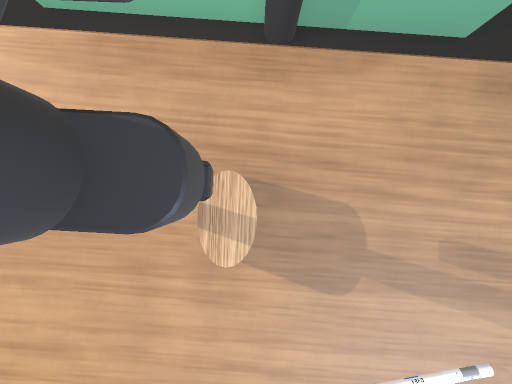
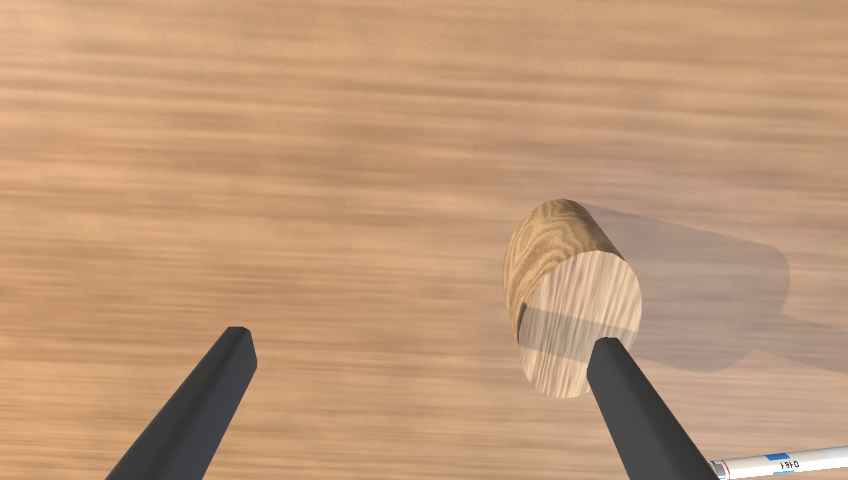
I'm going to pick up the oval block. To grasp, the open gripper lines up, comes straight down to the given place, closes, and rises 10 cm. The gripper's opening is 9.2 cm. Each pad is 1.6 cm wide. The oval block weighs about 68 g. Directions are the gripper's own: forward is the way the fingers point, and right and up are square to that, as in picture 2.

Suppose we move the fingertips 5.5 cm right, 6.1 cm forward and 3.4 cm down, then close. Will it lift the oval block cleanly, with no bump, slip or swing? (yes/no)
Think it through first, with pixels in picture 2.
Open fingertips: [442, 310] and [651, 316]
Their height above the table: 2.1 cm
Way in: clear.
The fingers overlap it by 2.3 cm from their tips.
Width at the pads: 4.4 cm
Once gripped, the pads press on it about 5° from head-on.
Weight: about 68 g
Center of mass: [562, 297], 1.0 cm horizontally from the middle of where it's gripped
The pads can hold that.
Answer: yes

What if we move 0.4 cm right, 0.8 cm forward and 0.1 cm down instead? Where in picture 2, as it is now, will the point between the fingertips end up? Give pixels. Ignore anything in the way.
[435, 335]

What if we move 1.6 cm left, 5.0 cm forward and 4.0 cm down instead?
[384, 335]

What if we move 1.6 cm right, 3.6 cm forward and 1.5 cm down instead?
[467, 312]
